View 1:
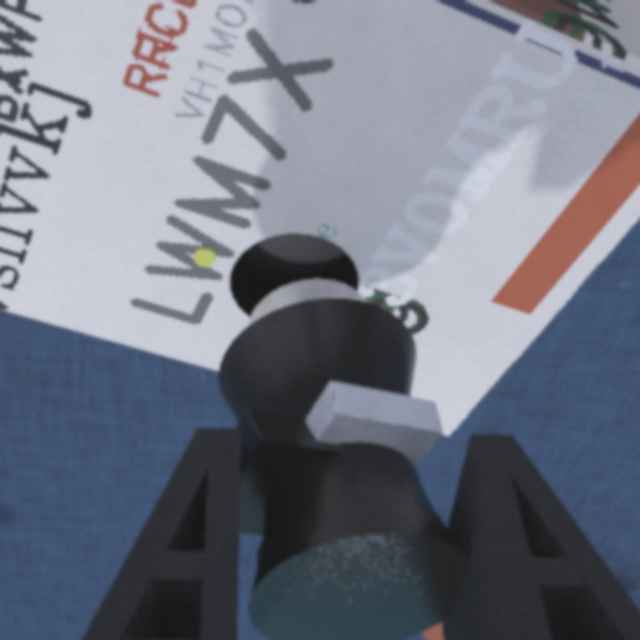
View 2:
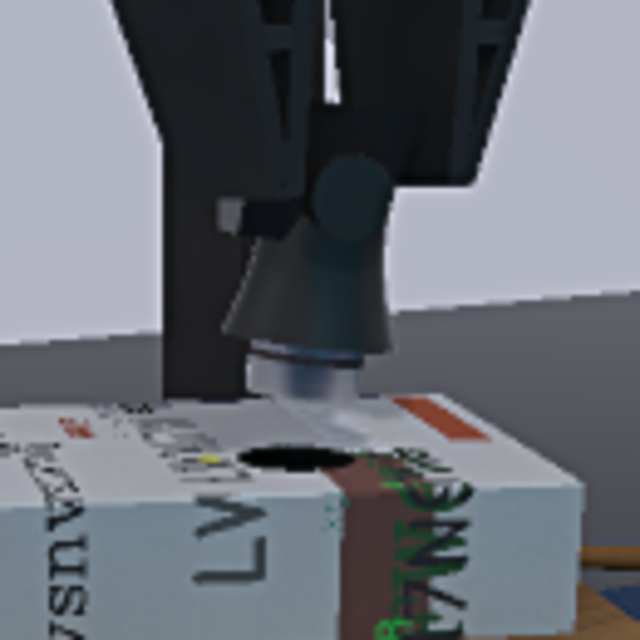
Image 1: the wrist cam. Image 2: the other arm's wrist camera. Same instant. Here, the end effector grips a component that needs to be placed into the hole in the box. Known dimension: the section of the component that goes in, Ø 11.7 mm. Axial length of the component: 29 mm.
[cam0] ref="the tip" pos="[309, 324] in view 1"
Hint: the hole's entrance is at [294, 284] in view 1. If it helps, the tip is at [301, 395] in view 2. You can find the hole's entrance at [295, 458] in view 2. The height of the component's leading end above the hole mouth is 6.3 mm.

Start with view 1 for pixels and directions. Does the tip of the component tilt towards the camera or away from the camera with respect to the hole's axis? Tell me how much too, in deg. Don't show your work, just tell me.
towards, 1°

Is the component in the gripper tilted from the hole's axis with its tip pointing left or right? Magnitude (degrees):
left, 7°

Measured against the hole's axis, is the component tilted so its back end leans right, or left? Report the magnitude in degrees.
right, 7°

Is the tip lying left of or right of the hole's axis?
right

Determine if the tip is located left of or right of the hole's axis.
right

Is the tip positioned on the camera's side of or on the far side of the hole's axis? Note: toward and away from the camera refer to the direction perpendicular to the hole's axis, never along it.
camera's side

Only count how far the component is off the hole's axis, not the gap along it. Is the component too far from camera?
No

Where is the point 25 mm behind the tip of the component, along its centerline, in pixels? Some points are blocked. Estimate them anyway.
[353, 553]

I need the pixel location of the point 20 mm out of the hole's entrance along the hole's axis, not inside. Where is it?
[297, 450]

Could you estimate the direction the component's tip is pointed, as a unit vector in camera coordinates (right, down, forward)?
[-0.13, -0.84, 0.53]

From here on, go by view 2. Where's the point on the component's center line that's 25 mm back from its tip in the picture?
[333, 144]

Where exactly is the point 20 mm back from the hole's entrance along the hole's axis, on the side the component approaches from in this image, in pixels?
[300, 261]

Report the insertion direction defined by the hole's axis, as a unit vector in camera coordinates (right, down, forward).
[0.00, 0.94, 0.33]

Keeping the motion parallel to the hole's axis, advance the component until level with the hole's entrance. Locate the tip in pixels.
[299, 455]

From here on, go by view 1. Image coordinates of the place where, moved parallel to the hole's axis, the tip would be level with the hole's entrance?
[307, 276]
